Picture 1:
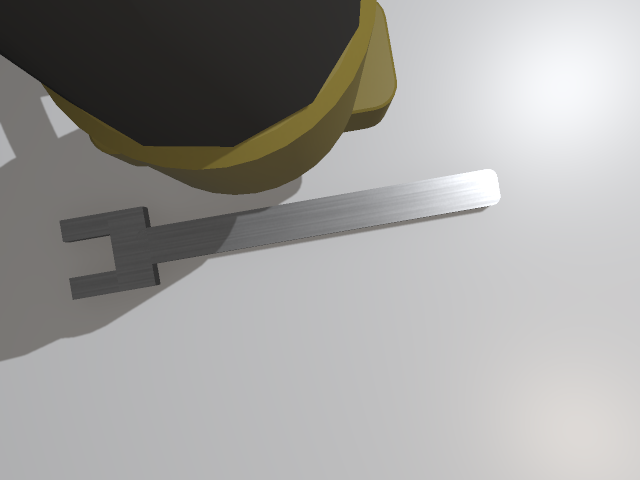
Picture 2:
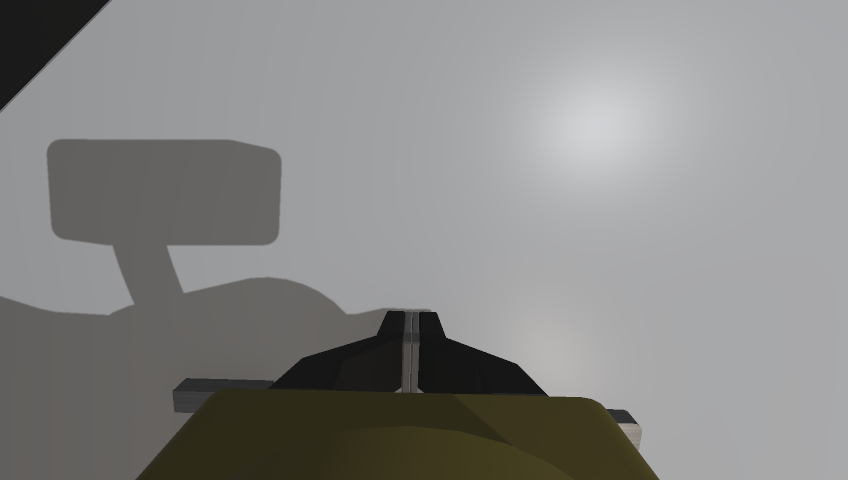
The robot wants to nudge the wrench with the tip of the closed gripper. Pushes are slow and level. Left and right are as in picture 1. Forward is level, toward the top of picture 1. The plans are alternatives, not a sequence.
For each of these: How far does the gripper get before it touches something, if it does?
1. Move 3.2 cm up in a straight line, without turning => All the way
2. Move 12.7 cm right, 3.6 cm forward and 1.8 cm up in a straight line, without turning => All the way
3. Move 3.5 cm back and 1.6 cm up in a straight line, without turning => All the way
